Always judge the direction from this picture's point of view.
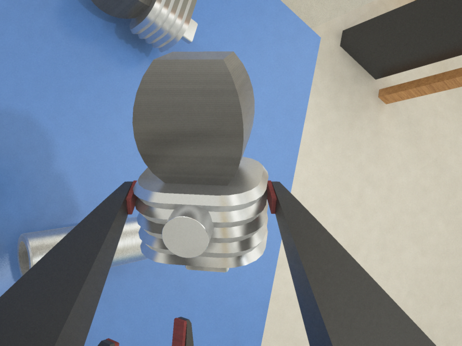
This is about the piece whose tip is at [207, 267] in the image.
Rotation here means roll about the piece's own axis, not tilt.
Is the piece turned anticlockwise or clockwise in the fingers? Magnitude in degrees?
clockwise, 11 deg

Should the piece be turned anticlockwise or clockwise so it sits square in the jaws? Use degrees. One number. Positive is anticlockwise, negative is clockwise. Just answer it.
+11
